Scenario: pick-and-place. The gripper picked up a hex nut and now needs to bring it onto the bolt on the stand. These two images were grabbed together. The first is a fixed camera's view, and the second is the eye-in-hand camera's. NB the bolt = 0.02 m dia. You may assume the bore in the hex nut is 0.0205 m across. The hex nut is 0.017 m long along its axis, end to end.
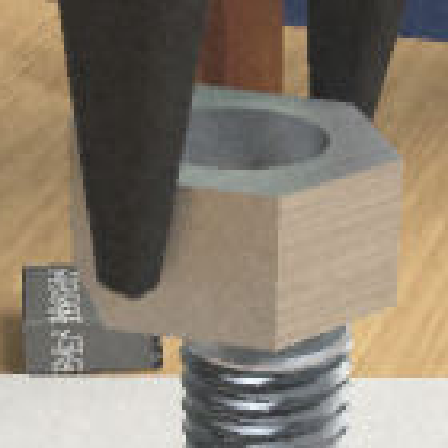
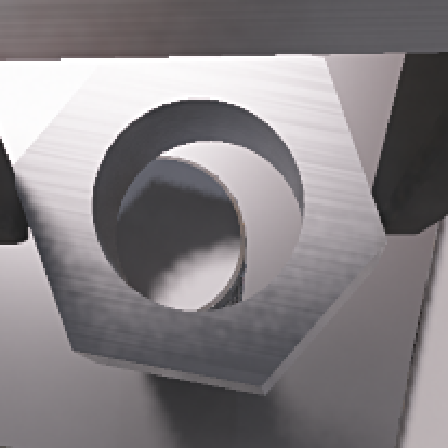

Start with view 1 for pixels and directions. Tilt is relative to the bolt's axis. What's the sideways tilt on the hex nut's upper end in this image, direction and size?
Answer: Right, 2°

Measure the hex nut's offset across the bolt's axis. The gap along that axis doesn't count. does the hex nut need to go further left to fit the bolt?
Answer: no

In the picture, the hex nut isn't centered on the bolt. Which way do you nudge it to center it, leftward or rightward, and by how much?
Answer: Rightward, 3.8 mm

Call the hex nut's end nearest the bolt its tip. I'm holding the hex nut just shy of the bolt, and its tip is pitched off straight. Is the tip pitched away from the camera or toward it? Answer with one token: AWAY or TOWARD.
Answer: TOWARD

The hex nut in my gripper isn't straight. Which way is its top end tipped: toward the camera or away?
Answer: Away from the camera.

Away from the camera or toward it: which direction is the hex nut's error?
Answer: Toward the camera.

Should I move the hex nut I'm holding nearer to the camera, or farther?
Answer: I should move it farther.
